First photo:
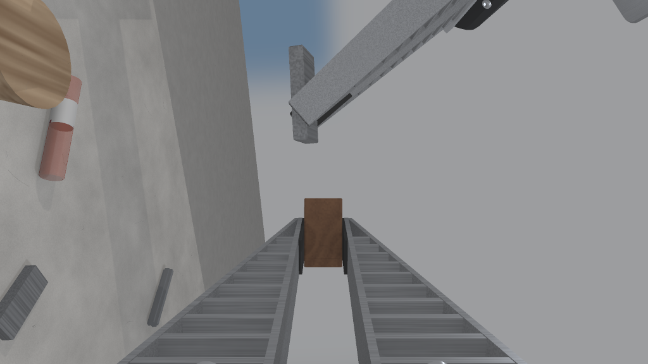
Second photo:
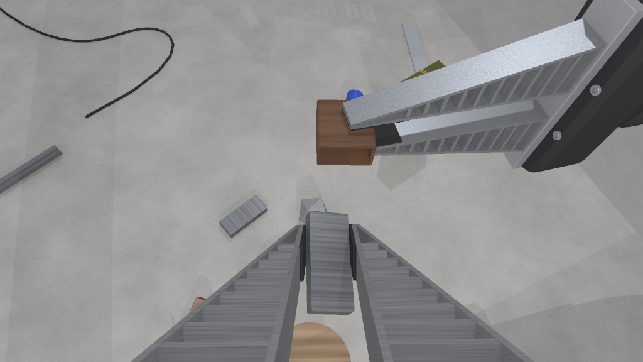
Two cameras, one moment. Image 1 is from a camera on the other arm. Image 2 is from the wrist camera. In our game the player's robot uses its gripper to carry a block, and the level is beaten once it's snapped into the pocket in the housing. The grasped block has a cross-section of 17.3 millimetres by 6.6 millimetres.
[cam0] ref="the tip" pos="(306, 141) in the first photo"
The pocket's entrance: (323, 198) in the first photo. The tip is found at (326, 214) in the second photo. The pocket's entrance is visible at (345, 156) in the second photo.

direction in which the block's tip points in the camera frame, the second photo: [-0.03, -0.88, 0.48]

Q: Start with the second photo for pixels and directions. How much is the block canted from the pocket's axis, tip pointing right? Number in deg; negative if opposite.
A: -1

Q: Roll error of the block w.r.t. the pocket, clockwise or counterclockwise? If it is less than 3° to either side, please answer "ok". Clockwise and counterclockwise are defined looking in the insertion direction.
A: clockwise

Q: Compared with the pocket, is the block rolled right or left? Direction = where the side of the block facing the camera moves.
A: right

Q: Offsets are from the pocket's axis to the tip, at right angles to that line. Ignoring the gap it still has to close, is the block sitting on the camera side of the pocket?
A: No

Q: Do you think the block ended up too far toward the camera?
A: No
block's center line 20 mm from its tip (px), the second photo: (328, 259)

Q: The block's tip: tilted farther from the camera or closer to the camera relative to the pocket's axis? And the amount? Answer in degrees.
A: 3° closer

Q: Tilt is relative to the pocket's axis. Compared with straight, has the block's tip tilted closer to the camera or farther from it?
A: Closer to the camera.
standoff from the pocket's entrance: 2.57 cm
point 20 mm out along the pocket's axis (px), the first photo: (323, 151)

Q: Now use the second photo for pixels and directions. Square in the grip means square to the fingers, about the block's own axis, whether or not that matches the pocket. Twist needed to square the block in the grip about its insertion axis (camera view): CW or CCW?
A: CCW

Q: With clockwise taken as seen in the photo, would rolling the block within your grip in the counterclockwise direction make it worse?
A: No
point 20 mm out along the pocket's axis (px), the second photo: (347, 194)
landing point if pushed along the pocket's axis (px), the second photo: (325, 165)
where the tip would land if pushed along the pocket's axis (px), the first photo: (306, 198)

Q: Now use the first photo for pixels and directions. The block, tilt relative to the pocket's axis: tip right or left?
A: right

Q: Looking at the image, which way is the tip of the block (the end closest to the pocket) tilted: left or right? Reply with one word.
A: right

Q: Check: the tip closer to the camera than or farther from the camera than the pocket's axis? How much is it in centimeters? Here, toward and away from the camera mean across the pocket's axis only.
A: 0.91 cm farther

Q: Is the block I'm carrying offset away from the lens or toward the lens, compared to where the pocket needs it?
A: It's offset away from the lens.
